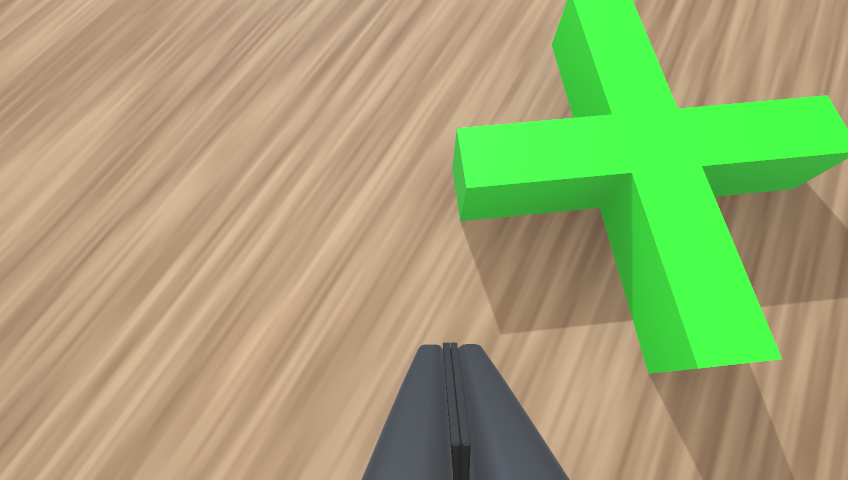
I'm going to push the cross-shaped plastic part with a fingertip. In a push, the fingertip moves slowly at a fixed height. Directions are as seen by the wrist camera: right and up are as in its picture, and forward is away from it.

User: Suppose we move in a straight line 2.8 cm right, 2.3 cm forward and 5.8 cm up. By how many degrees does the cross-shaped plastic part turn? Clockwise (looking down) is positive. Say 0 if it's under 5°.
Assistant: 18

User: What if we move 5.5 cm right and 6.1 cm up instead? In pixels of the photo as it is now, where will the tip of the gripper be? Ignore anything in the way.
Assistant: (661, 131)
